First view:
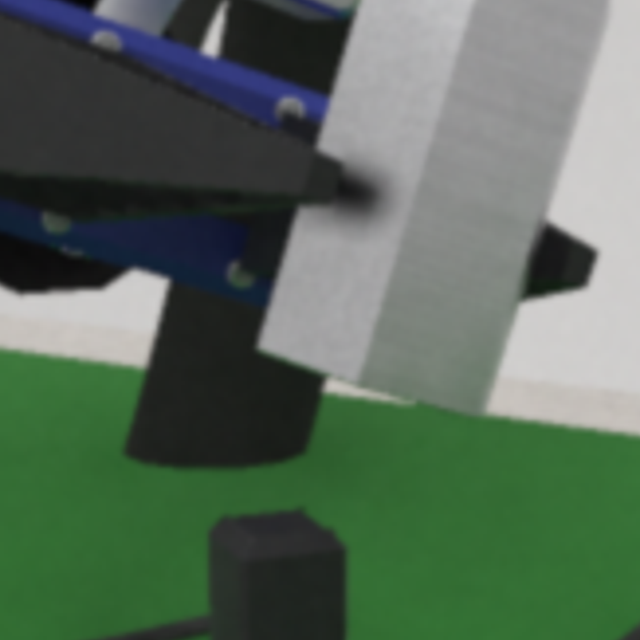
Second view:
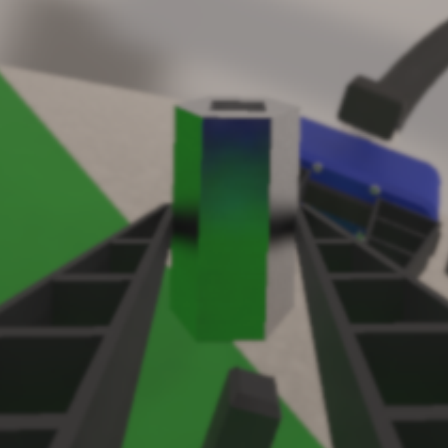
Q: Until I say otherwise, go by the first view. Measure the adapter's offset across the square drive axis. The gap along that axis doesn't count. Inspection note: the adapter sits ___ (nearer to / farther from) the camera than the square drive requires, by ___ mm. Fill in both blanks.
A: Farther from, 4 mm
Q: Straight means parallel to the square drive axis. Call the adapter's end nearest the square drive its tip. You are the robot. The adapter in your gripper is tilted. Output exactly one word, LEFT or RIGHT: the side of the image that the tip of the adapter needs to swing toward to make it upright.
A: RIGHT
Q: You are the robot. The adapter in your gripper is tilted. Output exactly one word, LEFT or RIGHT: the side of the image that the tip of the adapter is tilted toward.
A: LEFT
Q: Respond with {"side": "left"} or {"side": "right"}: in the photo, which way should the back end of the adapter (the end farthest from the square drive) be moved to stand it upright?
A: {"side": "left"}
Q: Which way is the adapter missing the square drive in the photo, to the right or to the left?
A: It's missing it to the right.
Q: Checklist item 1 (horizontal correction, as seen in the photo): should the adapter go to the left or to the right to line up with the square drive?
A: Left
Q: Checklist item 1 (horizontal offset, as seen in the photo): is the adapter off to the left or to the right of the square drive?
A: Right
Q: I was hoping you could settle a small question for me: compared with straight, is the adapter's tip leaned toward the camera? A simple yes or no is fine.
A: Yes
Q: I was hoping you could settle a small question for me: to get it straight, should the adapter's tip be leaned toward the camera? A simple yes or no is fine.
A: No
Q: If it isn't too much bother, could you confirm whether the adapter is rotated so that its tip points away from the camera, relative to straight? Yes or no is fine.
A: No
